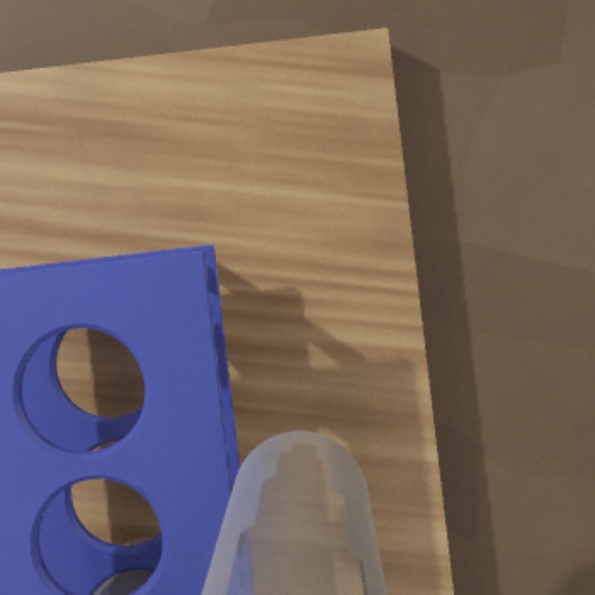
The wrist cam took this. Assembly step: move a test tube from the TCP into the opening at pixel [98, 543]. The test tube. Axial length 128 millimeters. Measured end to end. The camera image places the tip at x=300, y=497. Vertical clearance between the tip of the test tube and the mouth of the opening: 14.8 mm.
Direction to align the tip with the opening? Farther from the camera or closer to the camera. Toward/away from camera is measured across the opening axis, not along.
farther
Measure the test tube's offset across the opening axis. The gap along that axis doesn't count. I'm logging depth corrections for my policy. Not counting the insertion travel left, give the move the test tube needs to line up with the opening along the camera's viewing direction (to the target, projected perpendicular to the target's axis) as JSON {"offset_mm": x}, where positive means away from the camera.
{"offset_mm": 24}
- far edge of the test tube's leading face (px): x=286, y=555
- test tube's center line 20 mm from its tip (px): x=298, y=533
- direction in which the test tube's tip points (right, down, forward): [0.05, 0.00, 1.00]
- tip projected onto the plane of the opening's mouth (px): x=298, y=474
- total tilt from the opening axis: 3 degrees
